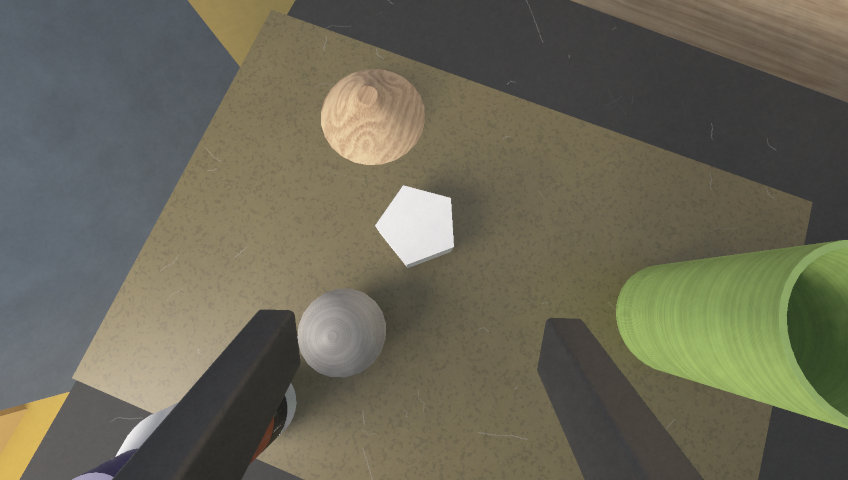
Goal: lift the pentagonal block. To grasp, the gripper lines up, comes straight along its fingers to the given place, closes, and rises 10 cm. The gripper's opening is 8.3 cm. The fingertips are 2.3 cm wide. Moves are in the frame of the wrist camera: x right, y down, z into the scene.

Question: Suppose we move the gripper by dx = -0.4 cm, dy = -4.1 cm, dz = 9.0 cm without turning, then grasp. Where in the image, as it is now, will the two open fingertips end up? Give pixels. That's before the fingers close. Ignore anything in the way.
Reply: [348, 227] and [482, 231]

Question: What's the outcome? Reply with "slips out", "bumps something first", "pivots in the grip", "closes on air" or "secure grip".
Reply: closes on air

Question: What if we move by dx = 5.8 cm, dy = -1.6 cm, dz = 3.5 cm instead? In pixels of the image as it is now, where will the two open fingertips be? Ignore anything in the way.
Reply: [457, 278] and [641, 284]

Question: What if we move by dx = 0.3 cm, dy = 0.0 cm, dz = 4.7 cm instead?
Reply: [341, 308] and [511, 313]

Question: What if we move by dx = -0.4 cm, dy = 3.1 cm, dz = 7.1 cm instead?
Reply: [340, 354] and [487, 358]

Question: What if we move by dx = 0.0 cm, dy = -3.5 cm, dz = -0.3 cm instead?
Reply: [296, 234] and [542, 241]
